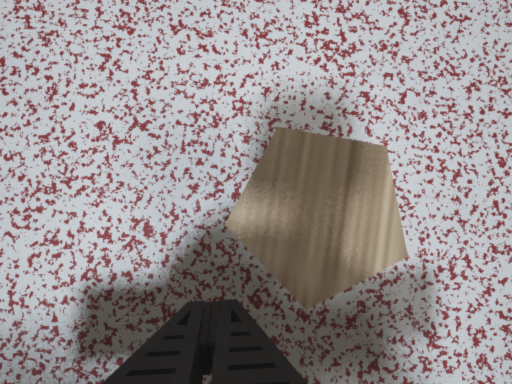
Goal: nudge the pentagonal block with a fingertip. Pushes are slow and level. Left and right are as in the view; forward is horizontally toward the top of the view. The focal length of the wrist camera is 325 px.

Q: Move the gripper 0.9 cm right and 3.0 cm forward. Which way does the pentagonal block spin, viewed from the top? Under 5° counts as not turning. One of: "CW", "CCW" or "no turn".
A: CW
